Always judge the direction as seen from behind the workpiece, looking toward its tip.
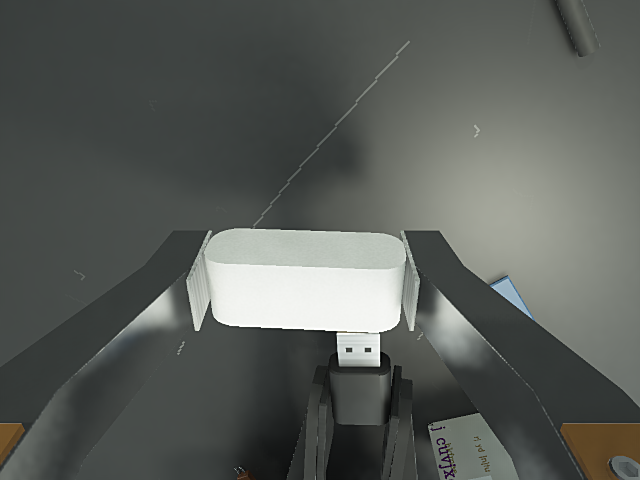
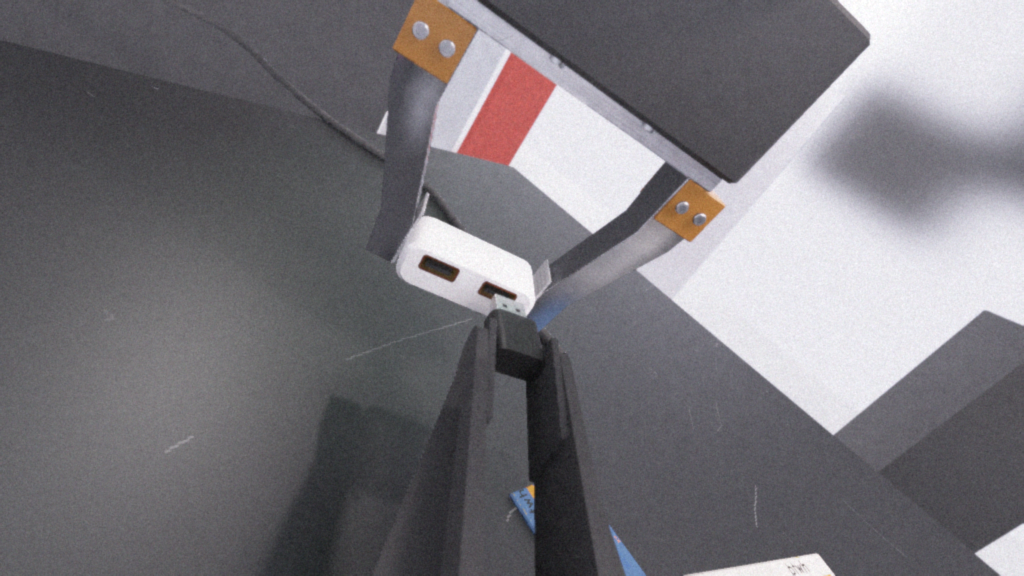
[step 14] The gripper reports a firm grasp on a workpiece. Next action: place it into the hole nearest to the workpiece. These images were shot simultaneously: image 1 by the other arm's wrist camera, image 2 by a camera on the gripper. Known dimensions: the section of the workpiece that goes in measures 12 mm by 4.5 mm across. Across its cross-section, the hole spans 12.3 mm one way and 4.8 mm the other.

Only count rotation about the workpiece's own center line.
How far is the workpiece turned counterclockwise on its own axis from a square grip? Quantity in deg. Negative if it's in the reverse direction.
-5.8
